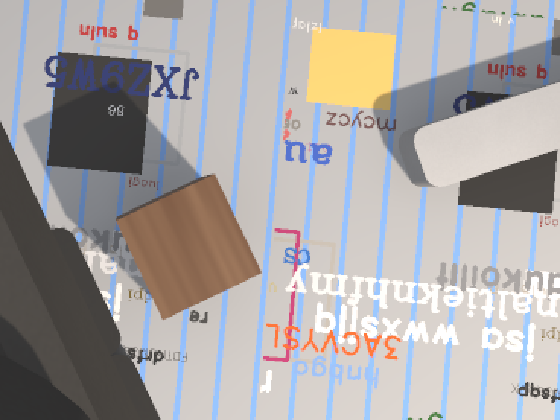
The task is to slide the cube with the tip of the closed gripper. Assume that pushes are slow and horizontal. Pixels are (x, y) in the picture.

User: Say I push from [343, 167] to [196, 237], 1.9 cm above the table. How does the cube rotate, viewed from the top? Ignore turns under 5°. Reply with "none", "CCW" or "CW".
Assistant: none

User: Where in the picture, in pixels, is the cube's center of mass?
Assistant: [183, 242]

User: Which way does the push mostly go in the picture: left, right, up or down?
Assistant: left
